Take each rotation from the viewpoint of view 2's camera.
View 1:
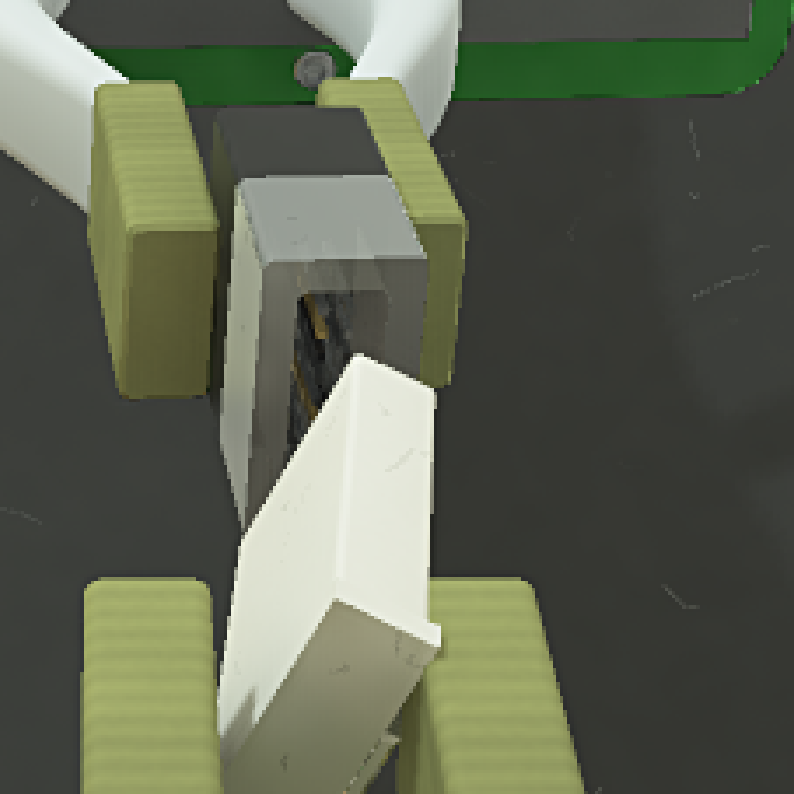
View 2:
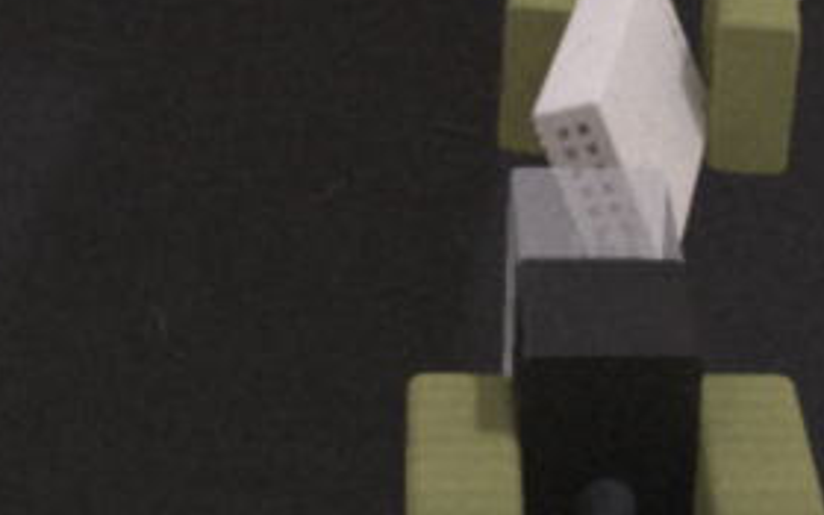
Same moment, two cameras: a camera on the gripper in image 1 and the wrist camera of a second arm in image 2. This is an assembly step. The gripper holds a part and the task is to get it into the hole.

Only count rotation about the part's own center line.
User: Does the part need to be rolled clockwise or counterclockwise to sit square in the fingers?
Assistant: clockwise
